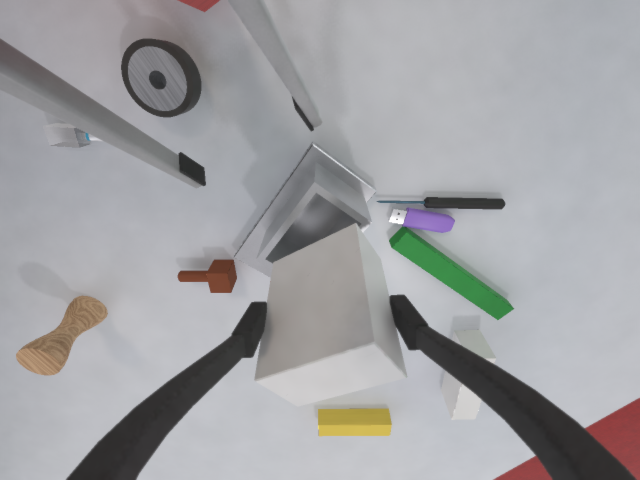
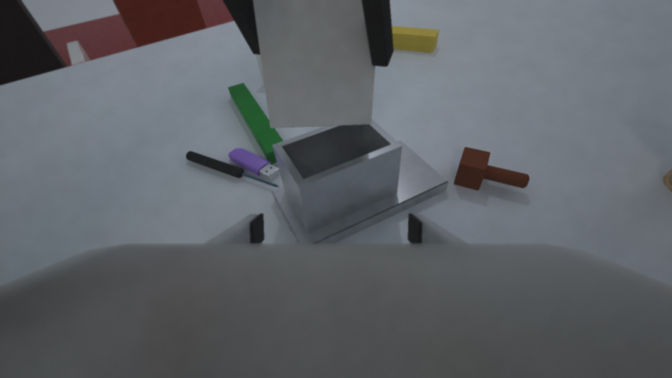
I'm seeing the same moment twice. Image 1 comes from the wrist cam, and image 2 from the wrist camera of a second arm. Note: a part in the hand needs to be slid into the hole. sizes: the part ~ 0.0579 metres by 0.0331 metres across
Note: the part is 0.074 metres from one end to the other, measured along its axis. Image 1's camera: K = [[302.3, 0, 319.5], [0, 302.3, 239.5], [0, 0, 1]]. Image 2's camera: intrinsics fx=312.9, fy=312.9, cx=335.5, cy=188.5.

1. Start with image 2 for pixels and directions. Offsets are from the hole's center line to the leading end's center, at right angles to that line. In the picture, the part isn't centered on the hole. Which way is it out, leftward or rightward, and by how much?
Leftward, 8 mm
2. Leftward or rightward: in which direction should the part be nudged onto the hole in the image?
Rightward
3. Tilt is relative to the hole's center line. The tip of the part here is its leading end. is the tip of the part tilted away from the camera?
no
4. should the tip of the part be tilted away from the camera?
yes
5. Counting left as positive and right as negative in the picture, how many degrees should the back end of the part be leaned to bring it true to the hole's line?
5°
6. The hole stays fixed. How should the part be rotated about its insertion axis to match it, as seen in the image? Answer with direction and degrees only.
counterclockwise 22 degrees
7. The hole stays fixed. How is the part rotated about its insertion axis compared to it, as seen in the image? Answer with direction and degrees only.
clockwise 22 degrees
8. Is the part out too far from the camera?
Yes
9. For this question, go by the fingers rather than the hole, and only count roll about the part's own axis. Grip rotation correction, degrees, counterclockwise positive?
-29°
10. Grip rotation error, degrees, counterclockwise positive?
+29°
